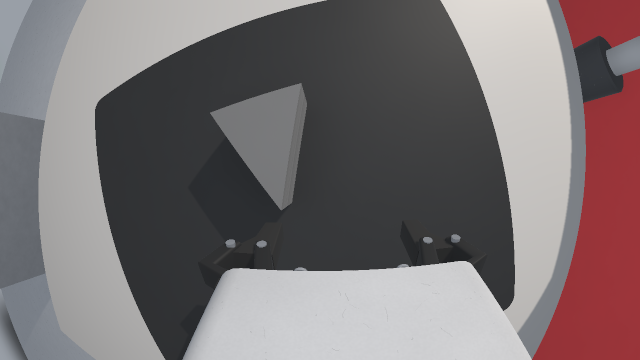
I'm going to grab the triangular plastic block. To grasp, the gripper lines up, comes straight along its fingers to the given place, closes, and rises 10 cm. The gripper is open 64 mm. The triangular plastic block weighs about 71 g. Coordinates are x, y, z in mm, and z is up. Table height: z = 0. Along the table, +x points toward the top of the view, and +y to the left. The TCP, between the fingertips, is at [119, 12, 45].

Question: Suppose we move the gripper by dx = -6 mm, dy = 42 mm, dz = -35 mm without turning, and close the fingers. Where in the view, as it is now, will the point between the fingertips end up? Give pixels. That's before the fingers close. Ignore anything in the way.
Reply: [278, 227]

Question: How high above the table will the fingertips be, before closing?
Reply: 10 mm

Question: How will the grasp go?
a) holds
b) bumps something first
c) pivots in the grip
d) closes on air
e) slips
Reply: d

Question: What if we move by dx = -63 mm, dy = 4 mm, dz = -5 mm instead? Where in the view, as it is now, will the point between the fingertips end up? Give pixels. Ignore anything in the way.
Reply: [333, 325]

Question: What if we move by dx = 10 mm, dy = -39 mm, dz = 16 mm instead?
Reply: [424, 216]

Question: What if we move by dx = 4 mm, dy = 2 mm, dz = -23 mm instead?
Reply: [338, 216]

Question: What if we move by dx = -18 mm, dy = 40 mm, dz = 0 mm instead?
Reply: [269, 261]

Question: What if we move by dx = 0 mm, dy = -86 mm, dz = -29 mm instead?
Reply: [458, 217]

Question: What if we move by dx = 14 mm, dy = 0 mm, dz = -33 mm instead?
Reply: [340, 199]

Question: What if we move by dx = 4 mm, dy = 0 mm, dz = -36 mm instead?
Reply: [339, 213]
